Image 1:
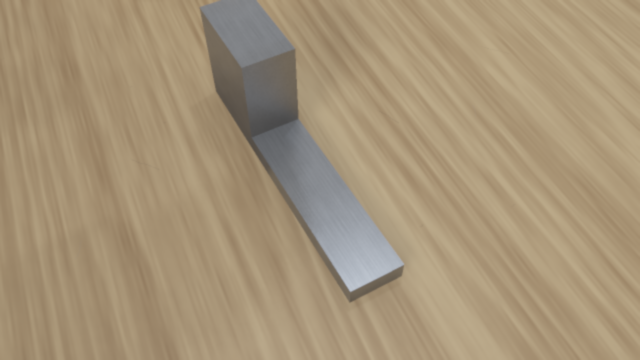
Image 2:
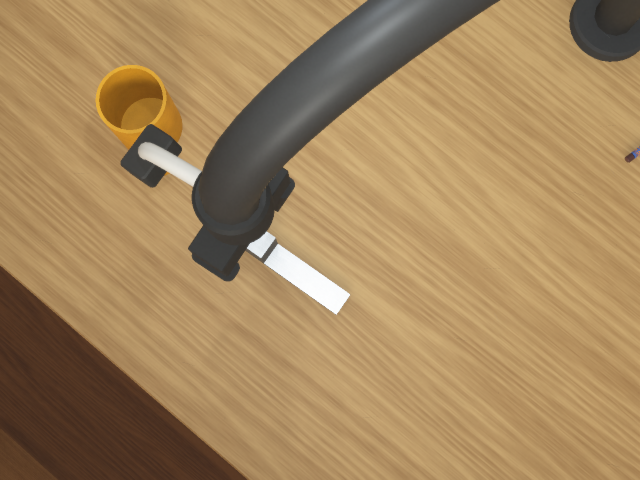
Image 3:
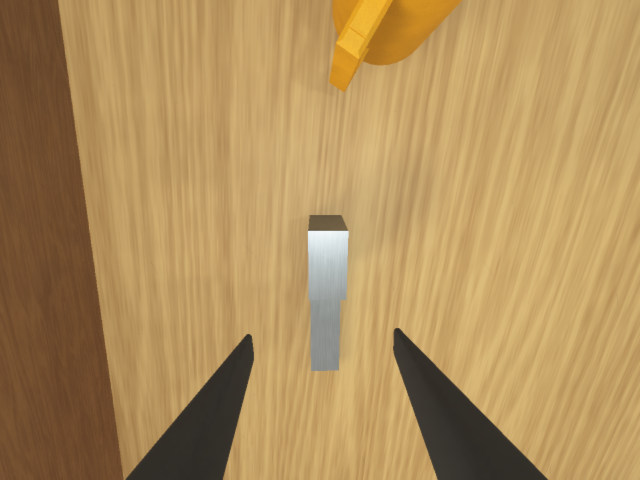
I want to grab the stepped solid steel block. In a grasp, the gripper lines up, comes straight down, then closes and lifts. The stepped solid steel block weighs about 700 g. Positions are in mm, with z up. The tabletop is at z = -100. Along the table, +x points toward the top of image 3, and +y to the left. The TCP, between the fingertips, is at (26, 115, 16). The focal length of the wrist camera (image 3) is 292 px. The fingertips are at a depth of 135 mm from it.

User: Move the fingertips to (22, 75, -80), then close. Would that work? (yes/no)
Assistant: no
